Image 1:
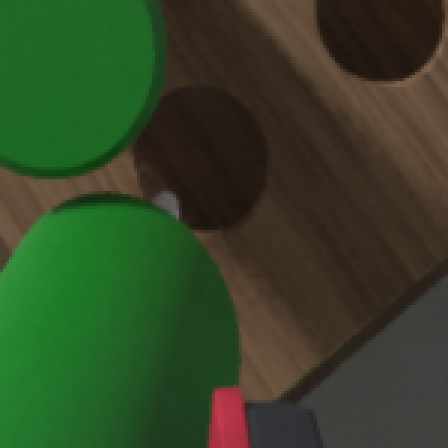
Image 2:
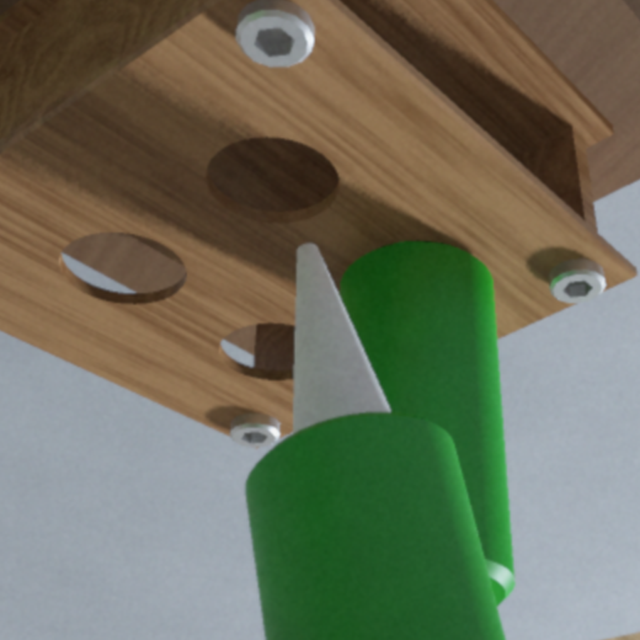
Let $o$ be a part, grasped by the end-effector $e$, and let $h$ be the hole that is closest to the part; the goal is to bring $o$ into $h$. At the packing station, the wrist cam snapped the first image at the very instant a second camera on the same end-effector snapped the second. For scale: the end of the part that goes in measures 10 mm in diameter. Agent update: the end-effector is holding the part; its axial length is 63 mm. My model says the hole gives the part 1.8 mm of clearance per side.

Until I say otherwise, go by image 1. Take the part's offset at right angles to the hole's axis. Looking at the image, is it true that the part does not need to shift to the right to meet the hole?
No
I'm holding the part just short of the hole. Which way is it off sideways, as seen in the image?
Left.
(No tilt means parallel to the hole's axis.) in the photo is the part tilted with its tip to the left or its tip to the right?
right
